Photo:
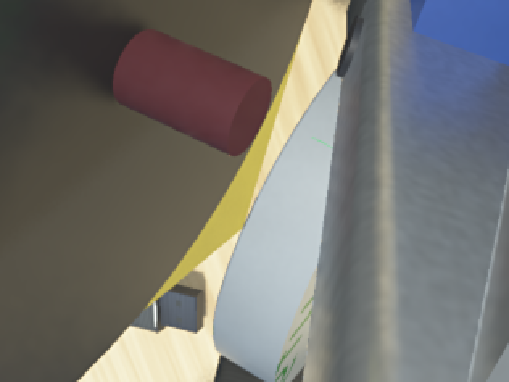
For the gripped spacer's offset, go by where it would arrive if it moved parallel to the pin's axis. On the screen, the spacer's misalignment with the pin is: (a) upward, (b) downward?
(b) downward
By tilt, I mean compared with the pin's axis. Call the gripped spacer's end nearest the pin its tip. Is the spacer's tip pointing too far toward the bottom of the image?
No
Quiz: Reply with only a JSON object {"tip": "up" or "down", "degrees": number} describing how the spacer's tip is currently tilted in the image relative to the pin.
{"tip": "up", "degrees": 3}
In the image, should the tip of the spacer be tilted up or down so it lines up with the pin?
down
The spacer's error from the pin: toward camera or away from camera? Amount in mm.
Away from camera, 1.5 mm.
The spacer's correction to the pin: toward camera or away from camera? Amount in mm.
Toward camera, 1.5 mm.
